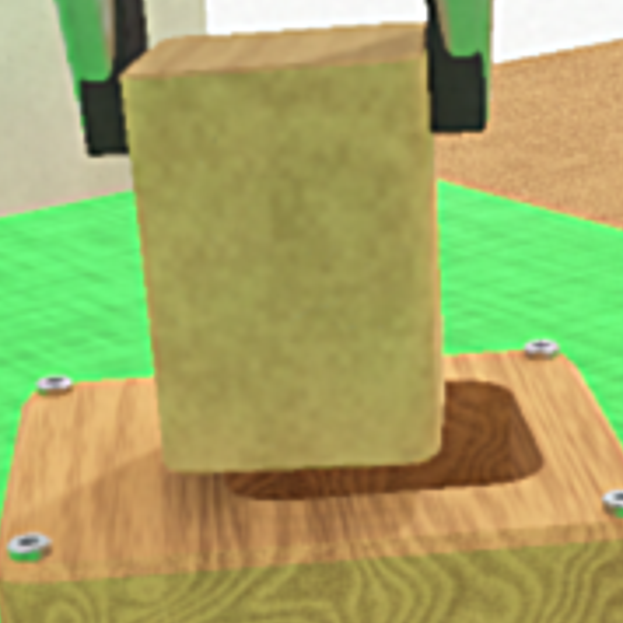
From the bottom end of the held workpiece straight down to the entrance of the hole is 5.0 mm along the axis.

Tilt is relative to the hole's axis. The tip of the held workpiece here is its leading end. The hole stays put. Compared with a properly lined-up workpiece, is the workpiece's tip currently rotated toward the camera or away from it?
The tip is rotated 3° toward the camera.
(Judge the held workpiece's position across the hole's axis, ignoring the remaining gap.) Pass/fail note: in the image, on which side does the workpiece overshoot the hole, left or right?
Left
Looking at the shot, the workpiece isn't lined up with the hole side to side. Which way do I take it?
Right
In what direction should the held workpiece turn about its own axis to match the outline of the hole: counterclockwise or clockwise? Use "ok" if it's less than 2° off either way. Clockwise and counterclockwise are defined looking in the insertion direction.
counterclockwise
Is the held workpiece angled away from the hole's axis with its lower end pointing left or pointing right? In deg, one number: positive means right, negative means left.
+1
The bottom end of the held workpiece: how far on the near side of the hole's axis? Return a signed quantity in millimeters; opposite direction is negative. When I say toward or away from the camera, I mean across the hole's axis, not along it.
+9
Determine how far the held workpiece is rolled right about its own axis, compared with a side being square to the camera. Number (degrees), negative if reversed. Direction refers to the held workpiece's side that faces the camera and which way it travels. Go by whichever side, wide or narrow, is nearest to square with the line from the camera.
-6
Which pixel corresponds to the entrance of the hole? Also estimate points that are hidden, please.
(375, 436)
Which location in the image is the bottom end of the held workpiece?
(309, 428)
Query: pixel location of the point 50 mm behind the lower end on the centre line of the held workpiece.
(282, 56)
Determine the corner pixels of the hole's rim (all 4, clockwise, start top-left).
(218, 397), (505, 376), (554, 480), (225, 505)
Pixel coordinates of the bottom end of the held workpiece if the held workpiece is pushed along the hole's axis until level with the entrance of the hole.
(311, 461)
